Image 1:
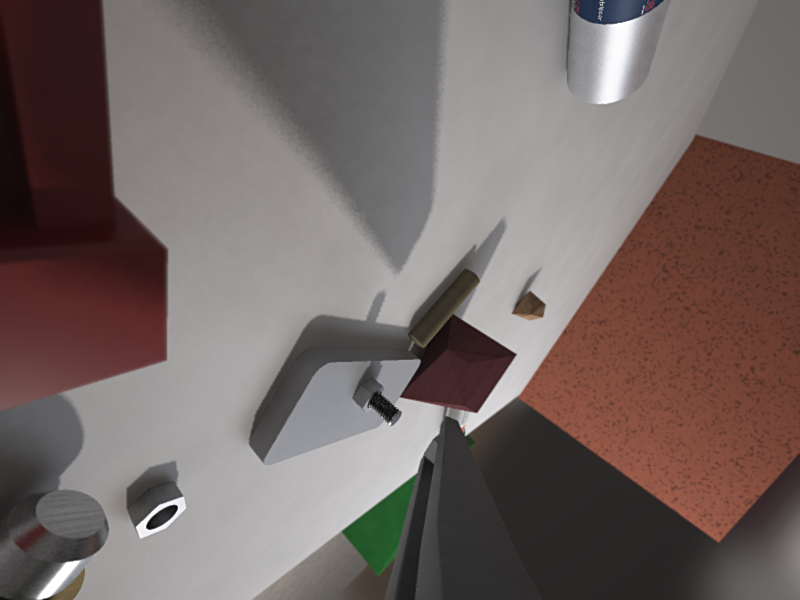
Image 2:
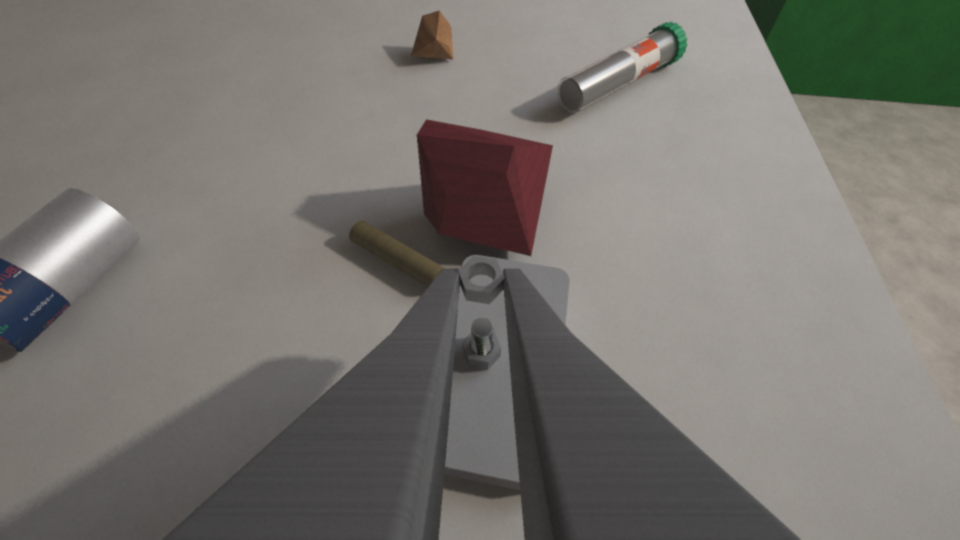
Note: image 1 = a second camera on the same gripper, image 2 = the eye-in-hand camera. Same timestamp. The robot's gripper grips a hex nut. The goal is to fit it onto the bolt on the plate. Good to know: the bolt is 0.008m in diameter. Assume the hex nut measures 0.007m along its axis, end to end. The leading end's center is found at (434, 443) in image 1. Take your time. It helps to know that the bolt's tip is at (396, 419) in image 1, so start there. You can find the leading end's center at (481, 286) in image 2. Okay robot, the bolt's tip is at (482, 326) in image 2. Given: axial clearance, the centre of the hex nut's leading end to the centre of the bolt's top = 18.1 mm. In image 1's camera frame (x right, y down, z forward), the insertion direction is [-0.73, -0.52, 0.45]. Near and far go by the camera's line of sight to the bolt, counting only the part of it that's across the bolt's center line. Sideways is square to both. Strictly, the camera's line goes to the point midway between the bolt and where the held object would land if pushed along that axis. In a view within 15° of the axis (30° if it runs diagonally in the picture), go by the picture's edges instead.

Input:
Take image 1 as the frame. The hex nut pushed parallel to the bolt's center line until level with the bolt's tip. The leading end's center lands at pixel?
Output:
(402, 415)

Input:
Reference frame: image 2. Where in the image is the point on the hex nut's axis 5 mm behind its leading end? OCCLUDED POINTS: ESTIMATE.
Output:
(481, 277)

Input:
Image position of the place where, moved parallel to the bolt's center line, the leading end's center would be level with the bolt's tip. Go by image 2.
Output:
(480, 315)

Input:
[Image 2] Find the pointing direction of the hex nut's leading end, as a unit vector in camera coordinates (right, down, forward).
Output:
[0.00, 0.57, 0.82]

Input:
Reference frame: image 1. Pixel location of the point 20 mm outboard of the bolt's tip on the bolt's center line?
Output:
(432, 451)

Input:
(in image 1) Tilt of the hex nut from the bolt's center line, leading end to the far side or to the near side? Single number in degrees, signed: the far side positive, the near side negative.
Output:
2

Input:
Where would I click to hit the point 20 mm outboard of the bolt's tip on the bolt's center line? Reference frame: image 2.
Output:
(483, 294)

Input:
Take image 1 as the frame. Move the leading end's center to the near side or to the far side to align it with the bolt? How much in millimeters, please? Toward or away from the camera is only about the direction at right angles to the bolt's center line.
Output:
near side, 3.5 mm

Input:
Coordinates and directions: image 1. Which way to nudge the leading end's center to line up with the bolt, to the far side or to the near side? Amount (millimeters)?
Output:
near side, 3.5 mm
